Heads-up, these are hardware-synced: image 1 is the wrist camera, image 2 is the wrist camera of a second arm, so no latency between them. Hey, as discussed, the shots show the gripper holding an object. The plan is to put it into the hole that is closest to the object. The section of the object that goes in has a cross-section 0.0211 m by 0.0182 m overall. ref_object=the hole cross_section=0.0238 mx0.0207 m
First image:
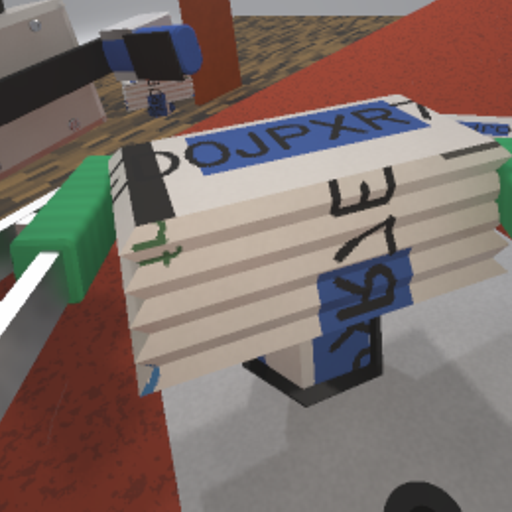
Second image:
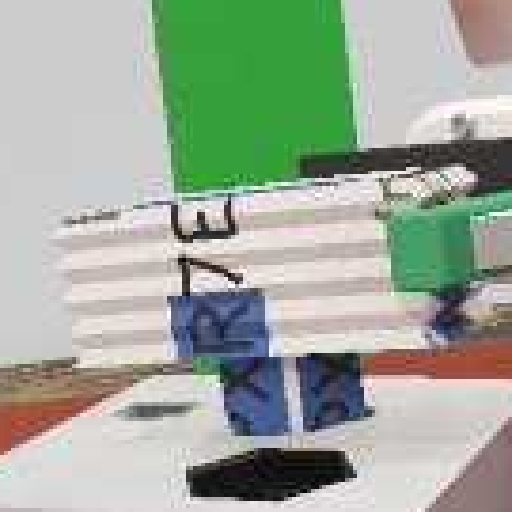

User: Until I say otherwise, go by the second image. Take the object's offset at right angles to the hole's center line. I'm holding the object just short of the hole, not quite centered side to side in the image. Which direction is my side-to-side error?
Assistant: Rightward.
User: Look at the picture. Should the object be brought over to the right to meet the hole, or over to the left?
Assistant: left
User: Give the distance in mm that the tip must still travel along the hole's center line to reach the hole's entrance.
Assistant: 6 mm
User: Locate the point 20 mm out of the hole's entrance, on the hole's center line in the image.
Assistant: [253, 329]
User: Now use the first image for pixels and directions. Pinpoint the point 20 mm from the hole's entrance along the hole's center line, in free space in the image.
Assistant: [300, 233]
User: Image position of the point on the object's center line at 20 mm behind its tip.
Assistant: [303, 217]
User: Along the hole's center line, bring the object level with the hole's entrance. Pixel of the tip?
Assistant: [314, 366]
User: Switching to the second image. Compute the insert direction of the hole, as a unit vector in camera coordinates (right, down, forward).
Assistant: [0.13, 0.93, 0.36]
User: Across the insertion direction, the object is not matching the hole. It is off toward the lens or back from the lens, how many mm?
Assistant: Back from the lens, 4 mm.
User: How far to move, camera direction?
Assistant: 4 mm toward the camera.
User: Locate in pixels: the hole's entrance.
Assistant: [268, 472]
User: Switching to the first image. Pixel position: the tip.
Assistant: [310, 333]
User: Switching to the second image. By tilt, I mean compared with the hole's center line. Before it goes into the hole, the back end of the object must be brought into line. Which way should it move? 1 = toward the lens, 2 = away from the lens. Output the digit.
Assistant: 1
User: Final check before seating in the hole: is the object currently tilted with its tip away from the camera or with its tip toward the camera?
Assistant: It is tilted with its tip 3° toward the camera.
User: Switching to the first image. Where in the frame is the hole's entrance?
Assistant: [314, 338]
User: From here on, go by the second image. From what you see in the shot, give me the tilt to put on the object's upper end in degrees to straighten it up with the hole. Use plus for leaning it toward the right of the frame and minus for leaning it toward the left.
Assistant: 2°
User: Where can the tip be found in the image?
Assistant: [295, 419]
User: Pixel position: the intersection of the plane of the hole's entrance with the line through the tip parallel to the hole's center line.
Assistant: [299, 462]
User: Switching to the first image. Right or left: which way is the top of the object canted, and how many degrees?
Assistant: Right, 3 degrees
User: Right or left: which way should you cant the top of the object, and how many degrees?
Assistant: Left, 3 degrees
